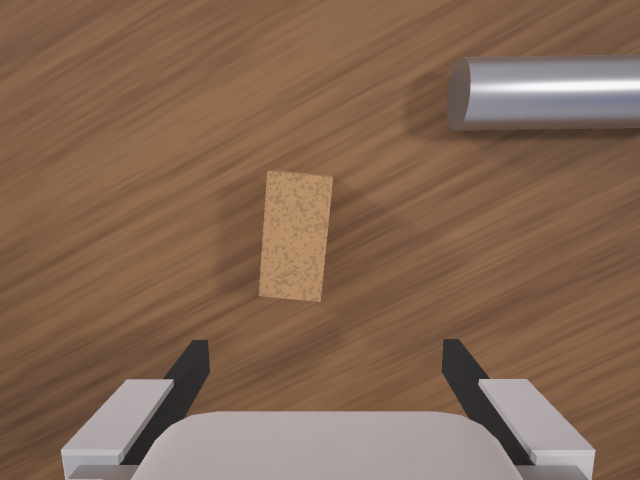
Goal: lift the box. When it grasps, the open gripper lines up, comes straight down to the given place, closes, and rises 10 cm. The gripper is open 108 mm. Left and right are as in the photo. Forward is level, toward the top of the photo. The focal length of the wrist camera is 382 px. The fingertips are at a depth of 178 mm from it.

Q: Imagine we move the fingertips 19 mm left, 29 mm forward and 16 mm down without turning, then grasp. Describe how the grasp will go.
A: The fingers miss it, and close on air.
